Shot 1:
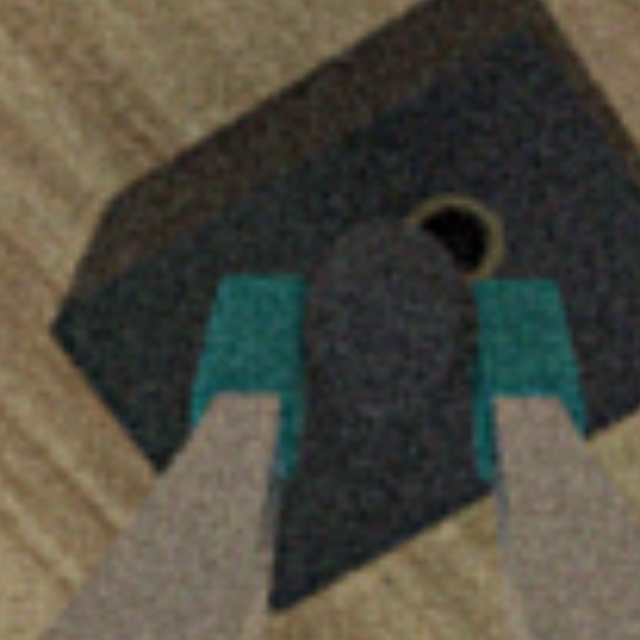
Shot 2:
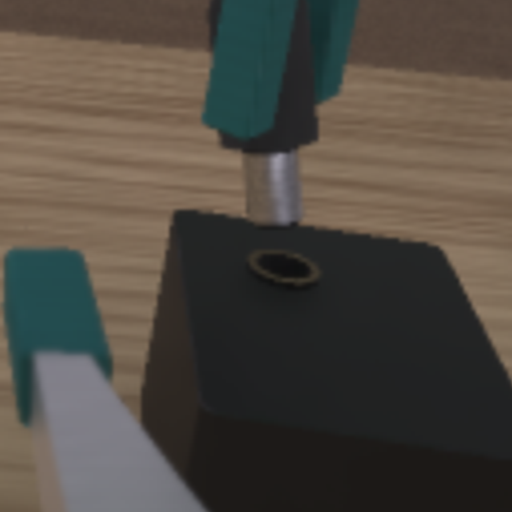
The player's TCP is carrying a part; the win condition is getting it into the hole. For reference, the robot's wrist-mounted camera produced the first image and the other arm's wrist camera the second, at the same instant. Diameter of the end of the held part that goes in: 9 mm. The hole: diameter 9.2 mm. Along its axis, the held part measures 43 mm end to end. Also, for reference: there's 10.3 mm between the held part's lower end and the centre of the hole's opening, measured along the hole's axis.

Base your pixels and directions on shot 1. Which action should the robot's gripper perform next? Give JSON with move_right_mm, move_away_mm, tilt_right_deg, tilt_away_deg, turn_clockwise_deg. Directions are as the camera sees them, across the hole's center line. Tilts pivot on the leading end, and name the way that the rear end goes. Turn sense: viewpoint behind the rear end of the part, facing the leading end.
{"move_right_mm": 7.9, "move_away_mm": -0.1, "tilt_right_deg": -2, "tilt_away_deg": 17, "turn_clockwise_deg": 0}
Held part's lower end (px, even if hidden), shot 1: [383, 282]
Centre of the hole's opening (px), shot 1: [452, 242]
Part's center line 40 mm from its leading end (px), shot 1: [393, 336]
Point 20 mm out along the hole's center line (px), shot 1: [458, 316]
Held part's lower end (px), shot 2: [276, 225]
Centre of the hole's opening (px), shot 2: [284, 266]
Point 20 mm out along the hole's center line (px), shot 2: [306, 158]
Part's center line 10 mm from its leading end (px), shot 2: [271, 165]
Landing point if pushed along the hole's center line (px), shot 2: [264, 281]
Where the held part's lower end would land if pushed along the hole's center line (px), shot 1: [384, 245]

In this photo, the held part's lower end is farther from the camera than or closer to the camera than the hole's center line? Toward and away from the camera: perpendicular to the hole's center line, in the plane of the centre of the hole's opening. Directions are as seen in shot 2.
Closer

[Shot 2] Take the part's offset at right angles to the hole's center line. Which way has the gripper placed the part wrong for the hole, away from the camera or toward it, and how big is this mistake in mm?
Toward the camera, 7.5 mm.

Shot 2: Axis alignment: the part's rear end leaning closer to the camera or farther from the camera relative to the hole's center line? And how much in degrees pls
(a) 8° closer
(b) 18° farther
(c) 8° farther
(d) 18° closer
c
